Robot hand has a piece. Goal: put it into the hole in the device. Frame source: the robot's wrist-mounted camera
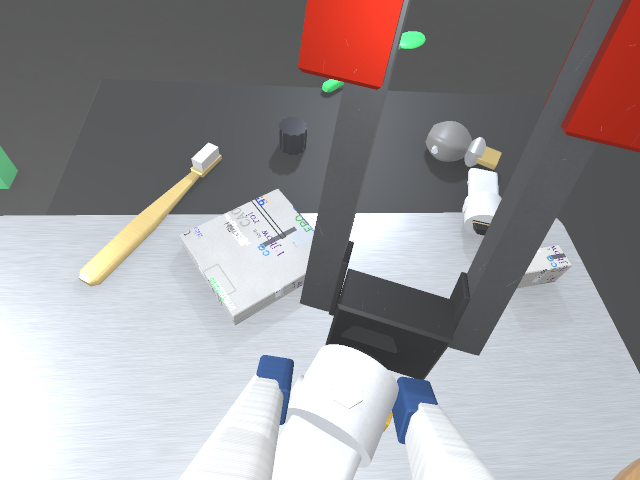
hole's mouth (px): [370, 338]
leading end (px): [365, 356]
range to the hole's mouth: 13.8 cm
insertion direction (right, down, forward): [0.26, -0.67, 0.69]
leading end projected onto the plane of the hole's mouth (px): [367, 348]
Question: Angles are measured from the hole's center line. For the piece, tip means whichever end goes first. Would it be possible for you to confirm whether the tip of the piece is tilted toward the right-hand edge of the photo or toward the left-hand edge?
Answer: It is tilted toward the right-hand edge.
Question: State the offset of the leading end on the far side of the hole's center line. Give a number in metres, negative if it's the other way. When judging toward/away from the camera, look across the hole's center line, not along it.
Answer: 0.0064
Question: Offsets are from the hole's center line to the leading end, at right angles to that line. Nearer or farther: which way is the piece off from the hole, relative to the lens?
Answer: Farther
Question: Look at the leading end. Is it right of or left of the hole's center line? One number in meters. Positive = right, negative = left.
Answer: -0.0004
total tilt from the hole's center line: 12°
